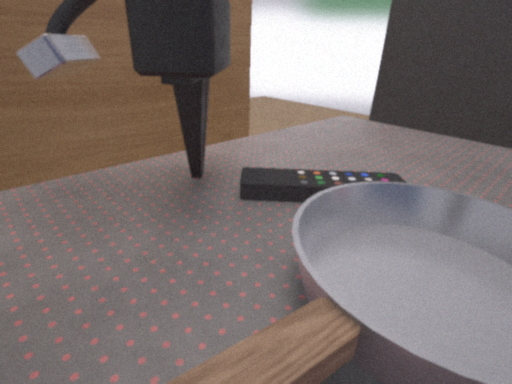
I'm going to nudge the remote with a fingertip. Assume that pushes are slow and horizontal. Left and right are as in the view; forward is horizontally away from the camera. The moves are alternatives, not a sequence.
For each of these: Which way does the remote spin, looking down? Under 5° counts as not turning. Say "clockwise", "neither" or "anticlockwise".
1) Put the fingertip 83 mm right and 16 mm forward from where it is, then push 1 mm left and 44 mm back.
anticlockwise
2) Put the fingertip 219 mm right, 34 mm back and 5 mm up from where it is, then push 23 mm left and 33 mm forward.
anticlockwise
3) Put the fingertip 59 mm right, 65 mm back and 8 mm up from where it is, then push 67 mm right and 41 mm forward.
clockwise
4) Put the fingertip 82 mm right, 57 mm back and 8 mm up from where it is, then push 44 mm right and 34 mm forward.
clockwise
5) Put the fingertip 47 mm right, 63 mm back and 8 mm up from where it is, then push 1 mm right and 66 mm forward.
clockwise
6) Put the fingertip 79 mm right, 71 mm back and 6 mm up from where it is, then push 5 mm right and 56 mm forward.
clockwise
